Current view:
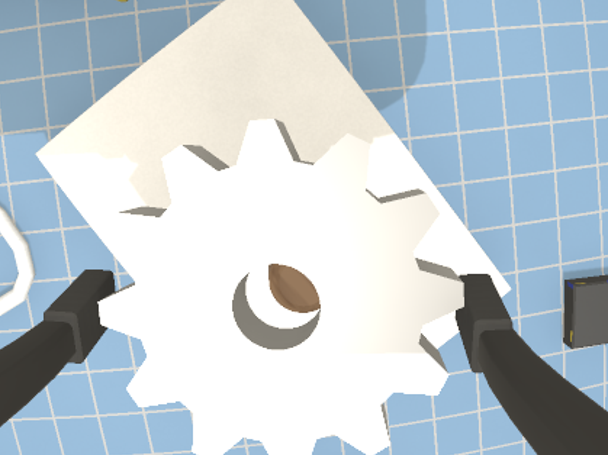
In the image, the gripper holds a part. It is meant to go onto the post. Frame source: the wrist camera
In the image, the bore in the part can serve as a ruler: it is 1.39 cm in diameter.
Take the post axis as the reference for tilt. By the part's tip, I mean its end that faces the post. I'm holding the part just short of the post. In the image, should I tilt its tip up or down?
Up

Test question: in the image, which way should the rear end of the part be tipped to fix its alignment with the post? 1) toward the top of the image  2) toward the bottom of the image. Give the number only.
2

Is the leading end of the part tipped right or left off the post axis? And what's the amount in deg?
7° right

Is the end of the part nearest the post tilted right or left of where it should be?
right

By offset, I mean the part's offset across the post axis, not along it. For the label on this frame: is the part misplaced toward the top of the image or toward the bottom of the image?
Top

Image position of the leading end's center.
(284, 290)

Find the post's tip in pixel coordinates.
(303, 282)

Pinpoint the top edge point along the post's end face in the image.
(303, 258)

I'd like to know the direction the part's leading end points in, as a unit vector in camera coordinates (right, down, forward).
[0.00, 0.01, 1.00]

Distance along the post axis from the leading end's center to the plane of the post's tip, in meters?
Hard to tell from nearly end-on: about 0.0020 to 0.0170 m. A look from the side would help.

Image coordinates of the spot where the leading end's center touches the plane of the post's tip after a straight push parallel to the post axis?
(283, 274)

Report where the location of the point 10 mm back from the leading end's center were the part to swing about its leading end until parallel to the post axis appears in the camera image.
(286, 306)
